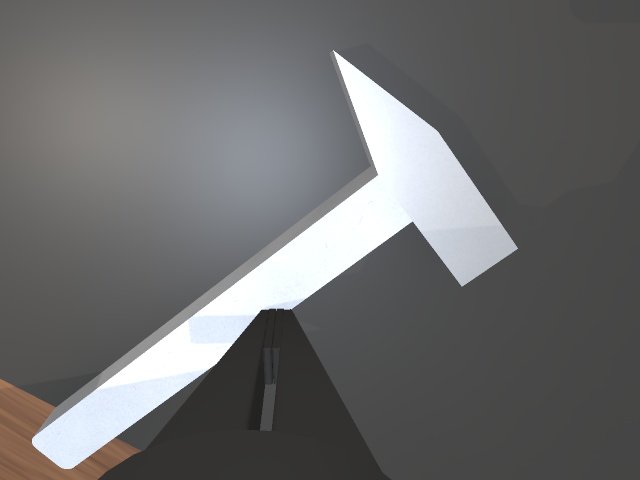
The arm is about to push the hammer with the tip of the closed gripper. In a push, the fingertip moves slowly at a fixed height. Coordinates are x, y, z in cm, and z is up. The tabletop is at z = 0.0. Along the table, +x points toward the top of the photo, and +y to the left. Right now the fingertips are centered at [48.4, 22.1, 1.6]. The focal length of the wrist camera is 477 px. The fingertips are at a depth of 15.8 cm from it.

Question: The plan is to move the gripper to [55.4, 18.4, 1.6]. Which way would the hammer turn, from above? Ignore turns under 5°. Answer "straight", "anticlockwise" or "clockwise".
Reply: clockwise

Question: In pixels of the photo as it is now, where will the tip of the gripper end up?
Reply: [402, 103]

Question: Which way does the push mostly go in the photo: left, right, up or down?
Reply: up

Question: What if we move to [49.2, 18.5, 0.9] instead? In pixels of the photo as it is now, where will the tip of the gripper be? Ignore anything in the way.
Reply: [385, 291]
